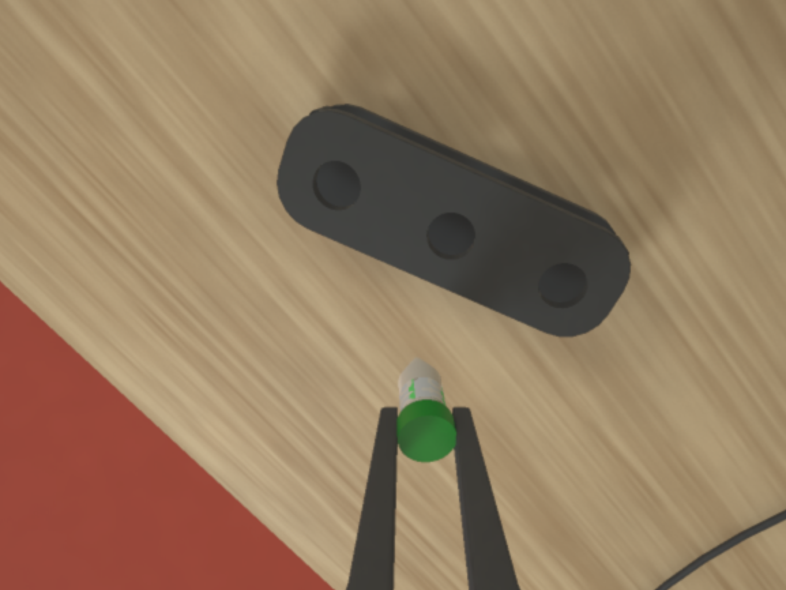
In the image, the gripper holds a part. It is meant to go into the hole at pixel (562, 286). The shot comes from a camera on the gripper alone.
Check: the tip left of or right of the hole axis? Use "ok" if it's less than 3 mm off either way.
Left
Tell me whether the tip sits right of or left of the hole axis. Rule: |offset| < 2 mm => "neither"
Left
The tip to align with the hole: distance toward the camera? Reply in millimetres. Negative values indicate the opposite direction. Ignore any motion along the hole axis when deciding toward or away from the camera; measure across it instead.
26.2
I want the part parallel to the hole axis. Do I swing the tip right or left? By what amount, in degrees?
Right, 10.6°
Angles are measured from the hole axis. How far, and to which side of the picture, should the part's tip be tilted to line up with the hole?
10.6° to the right
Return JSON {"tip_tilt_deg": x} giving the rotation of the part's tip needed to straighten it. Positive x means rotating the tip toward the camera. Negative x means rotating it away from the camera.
{"tip_tilt_deg": -2.9}
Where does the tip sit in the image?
(417, 361)
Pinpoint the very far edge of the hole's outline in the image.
(561, 308)
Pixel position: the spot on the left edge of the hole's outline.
(538, 285)
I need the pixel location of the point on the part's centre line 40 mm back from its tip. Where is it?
(427, 437)
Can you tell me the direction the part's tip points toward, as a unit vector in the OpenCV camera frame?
[-0.05, -0.47, 0.88]
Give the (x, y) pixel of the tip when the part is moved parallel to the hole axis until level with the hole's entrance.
(418, 355)
